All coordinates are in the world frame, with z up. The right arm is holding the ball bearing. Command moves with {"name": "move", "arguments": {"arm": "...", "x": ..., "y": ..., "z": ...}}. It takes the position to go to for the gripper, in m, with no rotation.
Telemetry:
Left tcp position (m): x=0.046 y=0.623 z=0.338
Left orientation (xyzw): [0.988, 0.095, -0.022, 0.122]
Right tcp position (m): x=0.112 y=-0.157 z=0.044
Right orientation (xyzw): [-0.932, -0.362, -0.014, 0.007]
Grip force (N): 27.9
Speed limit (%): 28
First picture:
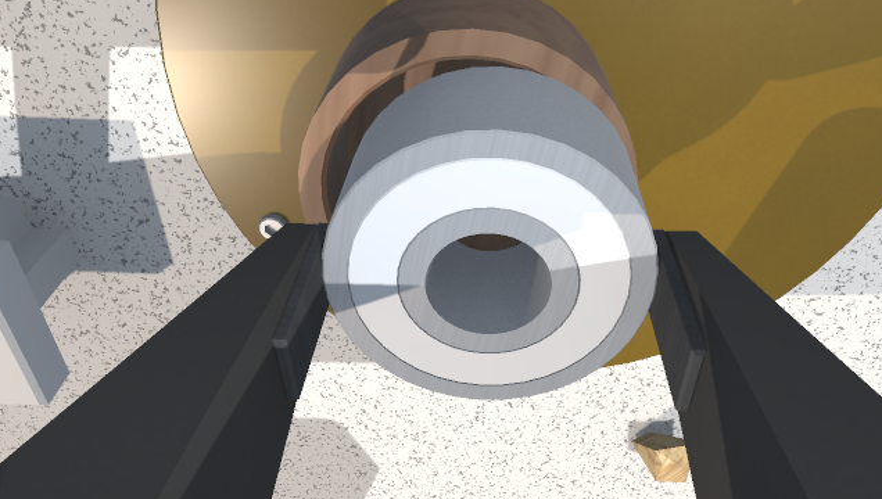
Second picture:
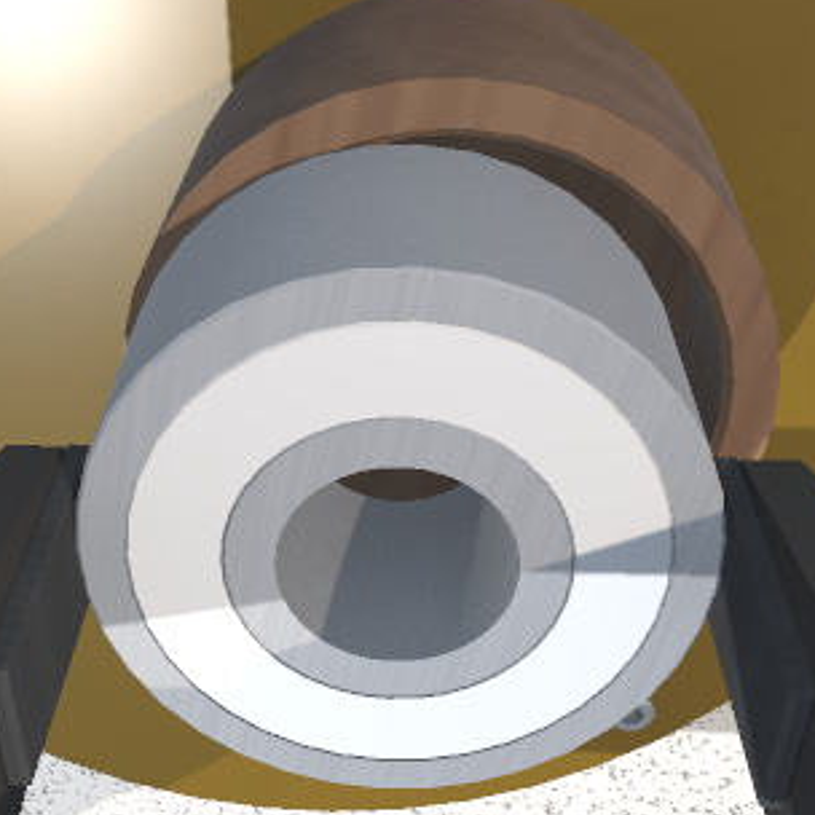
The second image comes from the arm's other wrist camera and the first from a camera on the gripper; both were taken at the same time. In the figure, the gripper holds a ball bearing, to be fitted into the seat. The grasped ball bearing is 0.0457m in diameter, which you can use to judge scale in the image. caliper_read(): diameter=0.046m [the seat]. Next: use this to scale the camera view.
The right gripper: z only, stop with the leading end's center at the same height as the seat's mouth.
{"name": "move", "arguments": {"arm": "right", "x": 0.112, "y": -0.157, "z": 0.043}}
